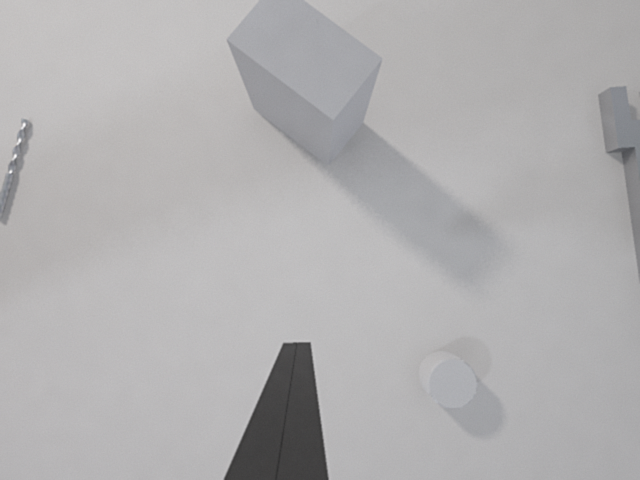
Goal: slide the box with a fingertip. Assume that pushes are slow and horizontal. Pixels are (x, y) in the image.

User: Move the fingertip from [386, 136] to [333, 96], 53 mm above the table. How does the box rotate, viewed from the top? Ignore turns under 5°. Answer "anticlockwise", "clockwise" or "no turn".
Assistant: no turn
